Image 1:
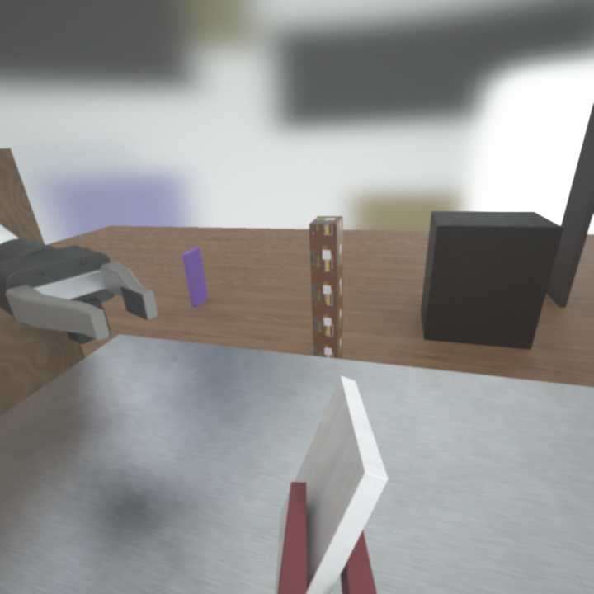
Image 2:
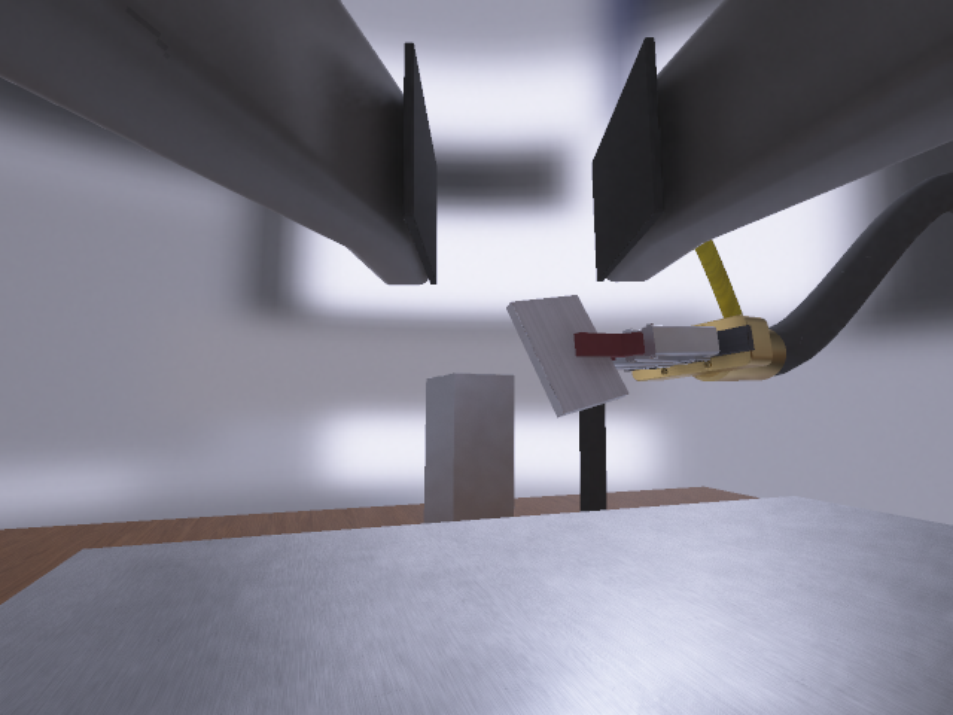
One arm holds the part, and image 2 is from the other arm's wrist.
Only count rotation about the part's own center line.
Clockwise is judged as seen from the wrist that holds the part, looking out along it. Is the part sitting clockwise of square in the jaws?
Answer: yes
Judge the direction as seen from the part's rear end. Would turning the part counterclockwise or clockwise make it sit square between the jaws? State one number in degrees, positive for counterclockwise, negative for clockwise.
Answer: 18
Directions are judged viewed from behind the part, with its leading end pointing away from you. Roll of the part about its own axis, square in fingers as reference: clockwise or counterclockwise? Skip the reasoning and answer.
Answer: clockwise
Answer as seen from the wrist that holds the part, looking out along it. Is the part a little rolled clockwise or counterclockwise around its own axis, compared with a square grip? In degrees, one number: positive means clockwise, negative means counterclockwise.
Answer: 18
